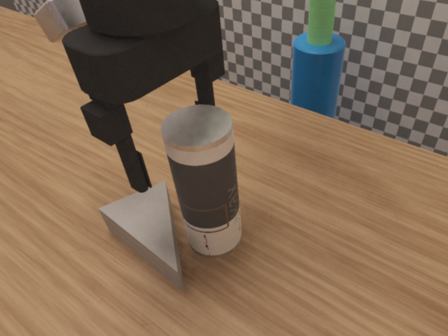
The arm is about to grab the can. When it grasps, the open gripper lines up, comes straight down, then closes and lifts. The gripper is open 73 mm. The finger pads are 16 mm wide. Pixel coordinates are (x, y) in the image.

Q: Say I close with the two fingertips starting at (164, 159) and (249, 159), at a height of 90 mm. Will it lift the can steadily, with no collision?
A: Yes.
